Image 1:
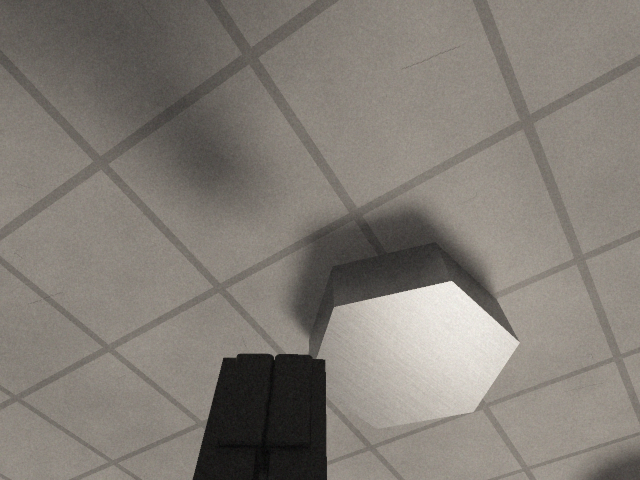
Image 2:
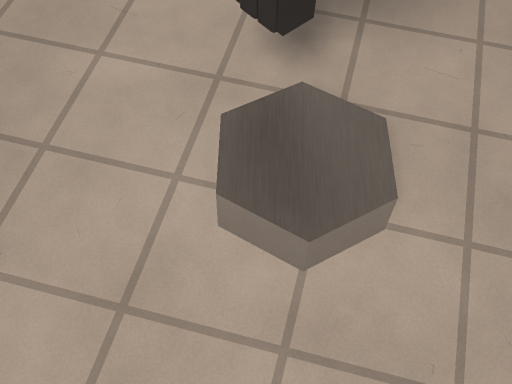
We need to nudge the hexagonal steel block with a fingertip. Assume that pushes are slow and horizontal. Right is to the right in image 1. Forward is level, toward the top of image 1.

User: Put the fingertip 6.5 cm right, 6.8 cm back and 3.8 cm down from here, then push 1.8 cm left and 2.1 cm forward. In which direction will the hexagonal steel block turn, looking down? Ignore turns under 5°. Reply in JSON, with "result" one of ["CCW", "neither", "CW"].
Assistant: {"result": "CW"}
